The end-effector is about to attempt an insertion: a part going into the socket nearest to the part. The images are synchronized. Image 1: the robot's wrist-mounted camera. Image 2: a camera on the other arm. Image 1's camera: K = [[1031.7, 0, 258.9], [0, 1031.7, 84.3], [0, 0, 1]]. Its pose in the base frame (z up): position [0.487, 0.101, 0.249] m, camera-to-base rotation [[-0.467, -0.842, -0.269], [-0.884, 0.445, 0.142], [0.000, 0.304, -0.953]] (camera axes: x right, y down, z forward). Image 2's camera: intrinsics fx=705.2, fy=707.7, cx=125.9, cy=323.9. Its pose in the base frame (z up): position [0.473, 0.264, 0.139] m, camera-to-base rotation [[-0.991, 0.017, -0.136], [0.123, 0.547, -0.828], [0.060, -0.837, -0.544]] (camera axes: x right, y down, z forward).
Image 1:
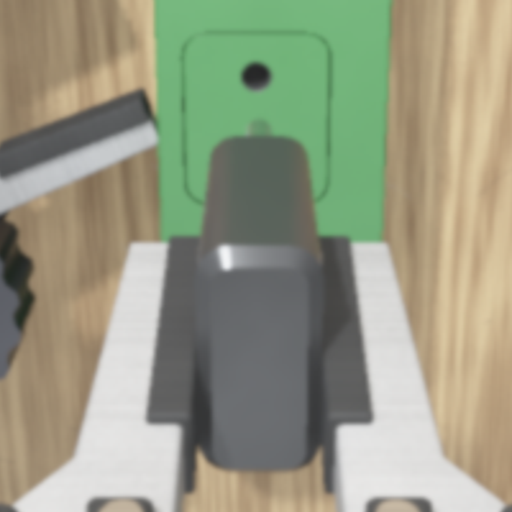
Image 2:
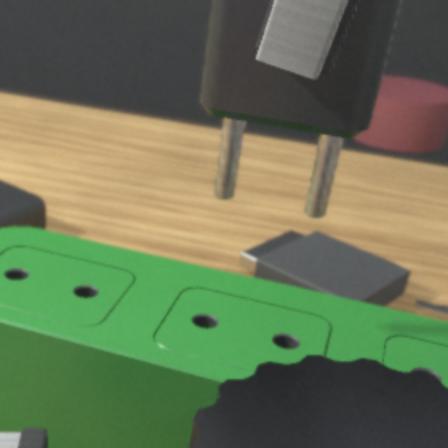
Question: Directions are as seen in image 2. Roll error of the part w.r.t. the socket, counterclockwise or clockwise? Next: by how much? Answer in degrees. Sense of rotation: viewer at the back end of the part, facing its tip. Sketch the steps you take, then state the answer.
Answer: Across its tip, its midline runs from (213, 195) to (324, 217)
Matched to the socket, that would run from (213, 195) to (324, 217)
So it's rolled about 0°
Answer: 0 degrees

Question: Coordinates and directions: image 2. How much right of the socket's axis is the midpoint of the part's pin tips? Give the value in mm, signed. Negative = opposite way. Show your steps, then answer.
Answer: Tip at (268, 205), socket at (244, 331)
Gap along the axis ≈ 30.7 mm
Pushed straight in, it lands at (245, 329)
Its miss has a component of 0.5 px right
Scale that way ≈ 4.41 px/mm
Offset = 0.5 / 4.41 = 0.1 mm
Answer: 0.1

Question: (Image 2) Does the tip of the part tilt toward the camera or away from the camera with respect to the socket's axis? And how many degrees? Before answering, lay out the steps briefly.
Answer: If it were straight, the part would be seen about 68° from end-on
It's seen about 68° from end-on
Its back end leans 68 - 68 = 0°
Answer: 0 degrees

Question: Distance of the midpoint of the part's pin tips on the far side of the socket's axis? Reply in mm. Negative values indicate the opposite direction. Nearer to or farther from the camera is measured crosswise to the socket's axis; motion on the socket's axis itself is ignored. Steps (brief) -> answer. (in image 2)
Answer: Image 2: tip at (268, 205), socket at (244, 331)
Image 1: tip at (259, 181), socket at (256, 121)
Let g be the gap along the axis, d the offset away from image 2's camera, and s the offset to the right in image 2
s ≈ 0.1 mm
In image 2 it looks 26.2 mm out along the axis: 0.85 g + 0.53 d = 26.2
In image 1 it looks 0.6 mm across the axis (right is positive): 0.99 d + 0.13 s = 0.6
Solving: g = 30.5 mm, d = 0.6 mm
Answer: 0.6
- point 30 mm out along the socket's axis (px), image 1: (256, 179)
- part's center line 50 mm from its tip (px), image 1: (259, 334)
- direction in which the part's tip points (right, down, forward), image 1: [0.00, -0.31, 0.95]
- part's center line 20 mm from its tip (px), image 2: (285, 108)
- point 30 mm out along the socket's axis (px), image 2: (266, 209)
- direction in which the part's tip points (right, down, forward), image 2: [-0.06, 0.84, 0.54]
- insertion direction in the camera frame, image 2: [-0.06, 0.84, 0.54]
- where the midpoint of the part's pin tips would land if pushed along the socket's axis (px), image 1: (259, 121)

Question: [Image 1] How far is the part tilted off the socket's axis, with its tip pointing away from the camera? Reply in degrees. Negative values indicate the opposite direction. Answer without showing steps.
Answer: 0
